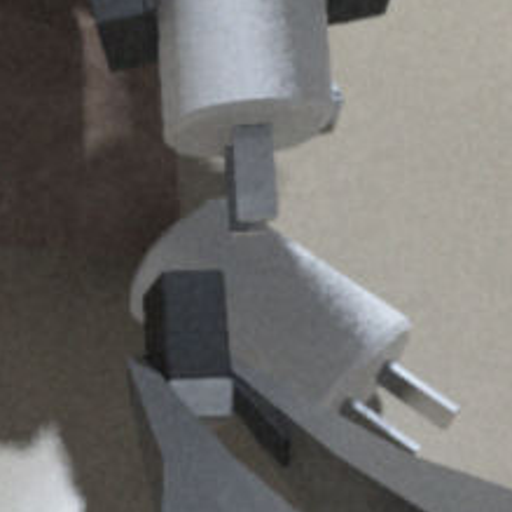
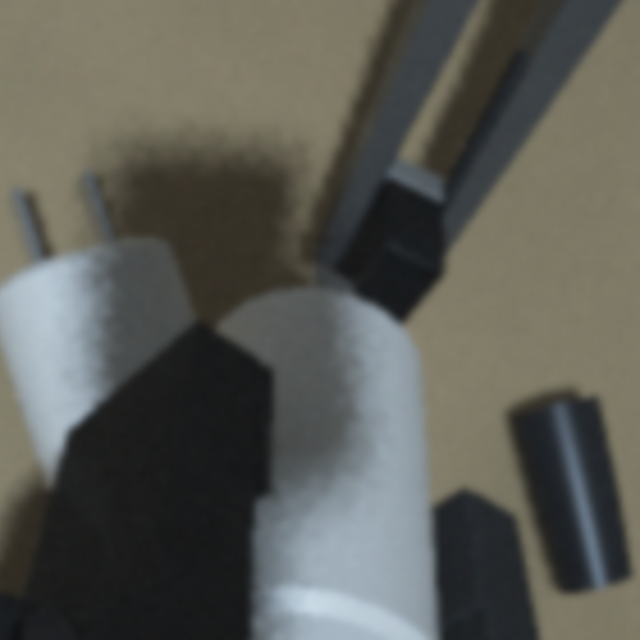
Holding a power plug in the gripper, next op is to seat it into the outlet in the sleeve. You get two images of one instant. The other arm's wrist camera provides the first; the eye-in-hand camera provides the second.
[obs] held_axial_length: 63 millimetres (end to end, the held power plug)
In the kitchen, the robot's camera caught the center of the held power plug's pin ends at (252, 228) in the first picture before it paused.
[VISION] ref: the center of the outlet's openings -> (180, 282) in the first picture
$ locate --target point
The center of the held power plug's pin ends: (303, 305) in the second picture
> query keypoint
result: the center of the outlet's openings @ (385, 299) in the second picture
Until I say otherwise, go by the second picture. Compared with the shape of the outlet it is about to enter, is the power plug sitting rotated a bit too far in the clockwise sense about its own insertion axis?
Yes
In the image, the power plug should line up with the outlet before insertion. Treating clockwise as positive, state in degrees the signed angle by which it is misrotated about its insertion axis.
+8°
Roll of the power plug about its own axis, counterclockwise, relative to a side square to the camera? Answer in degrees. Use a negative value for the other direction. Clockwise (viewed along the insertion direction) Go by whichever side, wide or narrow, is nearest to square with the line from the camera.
-33
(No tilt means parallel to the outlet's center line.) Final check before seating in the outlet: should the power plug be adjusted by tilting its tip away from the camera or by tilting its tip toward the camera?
It should be adjusted by tilting its tip 4° toward the camera.
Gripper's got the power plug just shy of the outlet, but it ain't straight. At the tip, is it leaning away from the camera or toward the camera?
Away
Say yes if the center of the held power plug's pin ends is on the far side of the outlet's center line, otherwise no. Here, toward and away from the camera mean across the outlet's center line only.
No
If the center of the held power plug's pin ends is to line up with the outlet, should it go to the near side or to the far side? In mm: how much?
Far side, 6 mm
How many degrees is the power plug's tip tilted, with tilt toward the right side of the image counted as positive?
-2°
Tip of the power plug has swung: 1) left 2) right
1
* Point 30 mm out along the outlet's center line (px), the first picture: (168, 111)
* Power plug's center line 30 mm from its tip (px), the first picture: (241, 54)
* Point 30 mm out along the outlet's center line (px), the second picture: (378, 454)
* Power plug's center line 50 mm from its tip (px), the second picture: (284, 596)
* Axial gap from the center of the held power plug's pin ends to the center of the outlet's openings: 9 mm
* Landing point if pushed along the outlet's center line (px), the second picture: (308, 264)
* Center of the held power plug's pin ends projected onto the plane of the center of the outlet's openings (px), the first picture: (257, 279)
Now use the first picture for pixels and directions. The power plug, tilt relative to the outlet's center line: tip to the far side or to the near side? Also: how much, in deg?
Far side, 5 degrees
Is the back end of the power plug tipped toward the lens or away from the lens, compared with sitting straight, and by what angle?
Toward the lens, 5°
